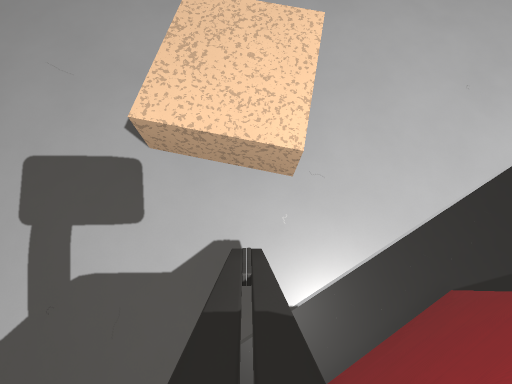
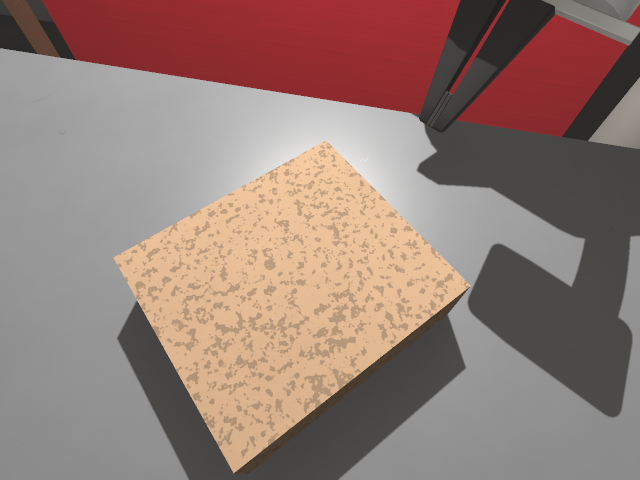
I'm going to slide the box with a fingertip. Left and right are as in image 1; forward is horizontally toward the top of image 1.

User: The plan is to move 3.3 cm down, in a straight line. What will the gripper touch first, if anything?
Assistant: The table

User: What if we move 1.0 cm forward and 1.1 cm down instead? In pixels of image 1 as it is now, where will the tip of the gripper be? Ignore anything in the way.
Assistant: (246, 237)

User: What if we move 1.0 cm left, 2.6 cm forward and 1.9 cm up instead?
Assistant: (227, 193)

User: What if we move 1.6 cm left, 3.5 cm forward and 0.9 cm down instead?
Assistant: (221, 195)

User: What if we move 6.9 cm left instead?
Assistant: (112, 251)

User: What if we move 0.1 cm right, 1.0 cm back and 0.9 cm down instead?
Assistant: (249, 273)

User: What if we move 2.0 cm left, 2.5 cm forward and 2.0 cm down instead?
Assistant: (216, 215)
